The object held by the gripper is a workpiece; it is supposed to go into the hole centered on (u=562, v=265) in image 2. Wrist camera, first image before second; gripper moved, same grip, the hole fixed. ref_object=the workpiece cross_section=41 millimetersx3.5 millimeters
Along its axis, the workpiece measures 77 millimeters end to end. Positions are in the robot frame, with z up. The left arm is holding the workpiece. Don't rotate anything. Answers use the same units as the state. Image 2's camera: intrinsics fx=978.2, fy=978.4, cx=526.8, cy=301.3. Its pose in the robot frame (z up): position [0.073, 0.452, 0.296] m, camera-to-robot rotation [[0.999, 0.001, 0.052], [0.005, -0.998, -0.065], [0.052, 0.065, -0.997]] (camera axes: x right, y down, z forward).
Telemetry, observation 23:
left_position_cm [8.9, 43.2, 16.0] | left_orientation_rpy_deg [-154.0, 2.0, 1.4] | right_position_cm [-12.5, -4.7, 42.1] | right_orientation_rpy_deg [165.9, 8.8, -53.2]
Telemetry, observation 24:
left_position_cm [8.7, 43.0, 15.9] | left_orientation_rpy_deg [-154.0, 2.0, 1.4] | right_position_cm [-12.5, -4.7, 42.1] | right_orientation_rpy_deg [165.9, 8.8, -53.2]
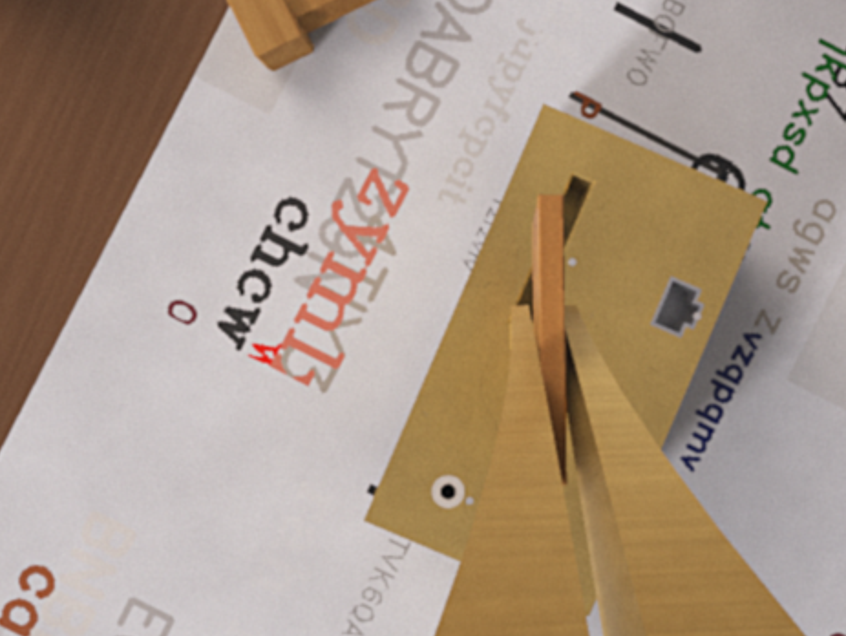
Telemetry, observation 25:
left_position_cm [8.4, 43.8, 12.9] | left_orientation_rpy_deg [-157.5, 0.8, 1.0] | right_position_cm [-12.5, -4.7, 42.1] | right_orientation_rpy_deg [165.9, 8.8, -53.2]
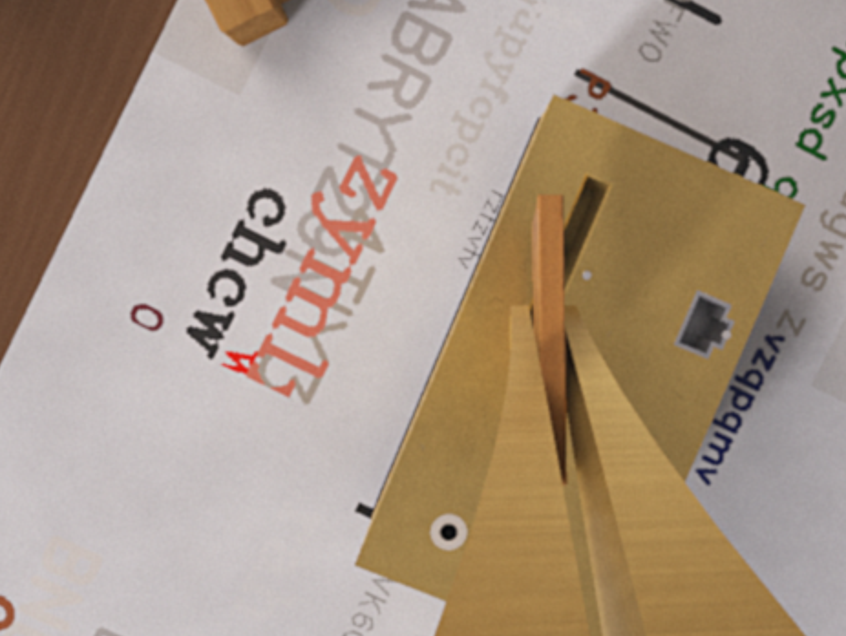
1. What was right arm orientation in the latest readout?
[165.9, 8.8, -53.2]
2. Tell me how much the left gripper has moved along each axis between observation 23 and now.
[-0.5, 0.6, -3.1]
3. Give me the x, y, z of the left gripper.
[8.4, 43.8, 12.9]
